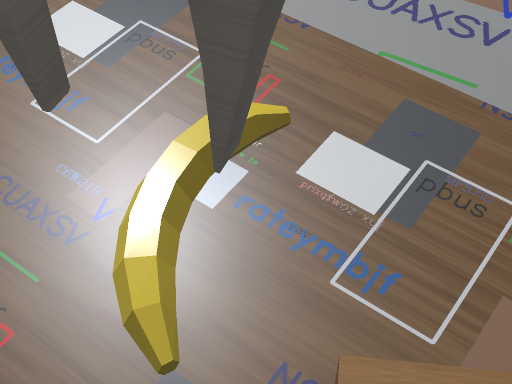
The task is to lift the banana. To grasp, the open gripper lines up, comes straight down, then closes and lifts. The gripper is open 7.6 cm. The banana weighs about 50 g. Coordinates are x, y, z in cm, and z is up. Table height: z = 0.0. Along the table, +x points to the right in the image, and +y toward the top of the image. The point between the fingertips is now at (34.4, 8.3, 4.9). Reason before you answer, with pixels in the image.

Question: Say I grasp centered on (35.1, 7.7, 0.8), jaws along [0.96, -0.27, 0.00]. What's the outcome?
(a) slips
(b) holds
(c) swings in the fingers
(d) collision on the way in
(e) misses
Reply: Open fingertips: (87, 186) and (251, 222)
Their height above the table: 0.8 cm
Way in: clear.
The fingers overlap it by 1.5 cm from their tips.
Width at the pads: 2.6 cm
Once gripped, the pads press on it about 5° from head-on.
Weight: about 50 g
Center of mass: (181, 200), 0.8 cm horizontally from the middle of where it's gripped
The pads can hold that.
Answer: b
